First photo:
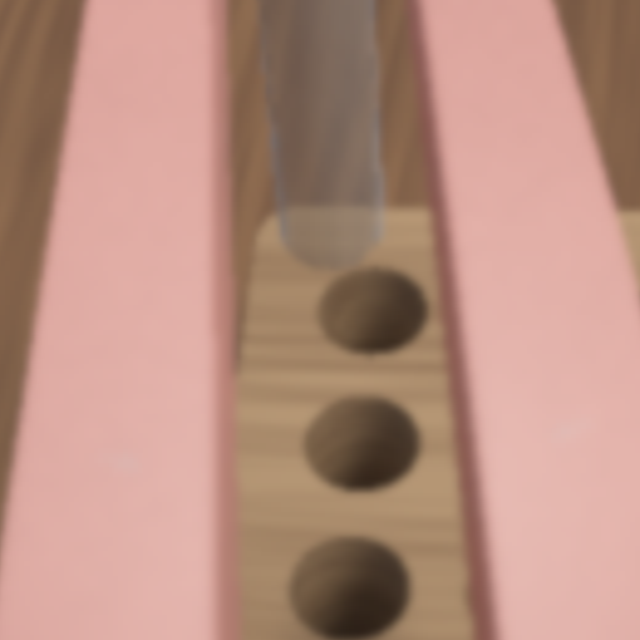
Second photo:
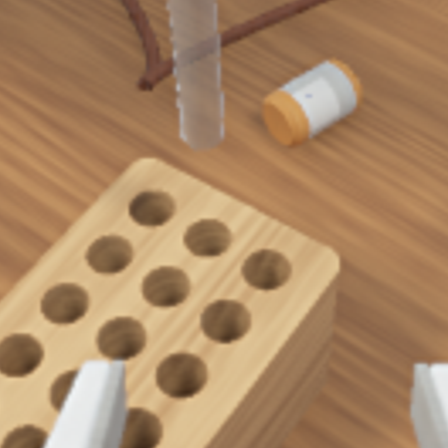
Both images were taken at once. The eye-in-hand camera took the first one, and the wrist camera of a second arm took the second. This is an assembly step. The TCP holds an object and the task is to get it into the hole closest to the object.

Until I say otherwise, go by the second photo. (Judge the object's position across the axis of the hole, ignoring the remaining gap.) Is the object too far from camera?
Yes

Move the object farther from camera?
No
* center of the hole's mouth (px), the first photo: [362, 443]
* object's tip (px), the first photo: [331, 233]
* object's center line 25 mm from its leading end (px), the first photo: [319, 51]
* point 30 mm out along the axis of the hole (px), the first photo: [353, 280]
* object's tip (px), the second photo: [203, 136]
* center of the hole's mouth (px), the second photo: [207, 238]
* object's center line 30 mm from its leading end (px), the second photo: [195, 41]
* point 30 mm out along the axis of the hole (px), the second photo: [201, 163]
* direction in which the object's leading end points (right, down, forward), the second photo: [0.03, 0.60, 0.80]
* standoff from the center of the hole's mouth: 37.8 mm
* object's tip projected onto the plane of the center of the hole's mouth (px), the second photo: [210, 232]
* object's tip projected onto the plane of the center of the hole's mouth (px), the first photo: [345, 445]

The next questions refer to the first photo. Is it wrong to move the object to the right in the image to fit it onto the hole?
No

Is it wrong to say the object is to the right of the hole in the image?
Yes
